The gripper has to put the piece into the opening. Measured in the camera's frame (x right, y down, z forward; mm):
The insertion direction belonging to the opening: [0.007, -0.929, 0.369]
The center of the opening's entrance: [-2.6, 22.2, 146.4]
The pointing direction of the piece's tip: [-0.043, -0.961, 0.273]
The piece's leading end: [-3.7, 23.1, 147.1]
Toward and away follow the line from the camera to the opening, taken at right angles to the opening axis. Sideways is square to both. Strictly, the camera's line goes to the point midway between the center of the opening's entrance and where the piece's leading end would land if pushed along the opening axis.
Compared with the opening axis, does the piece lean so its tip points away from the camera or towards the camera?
Towards
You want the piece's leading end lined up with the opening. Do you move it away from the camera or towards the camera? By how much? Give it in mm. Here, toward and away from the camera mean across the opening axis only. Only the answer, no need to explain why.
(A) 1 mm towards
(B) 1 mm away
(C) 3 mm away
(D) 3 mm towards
A
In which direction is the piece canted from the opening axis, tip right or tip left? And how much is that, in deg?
3° left
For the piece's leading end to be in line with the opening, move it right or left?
Right
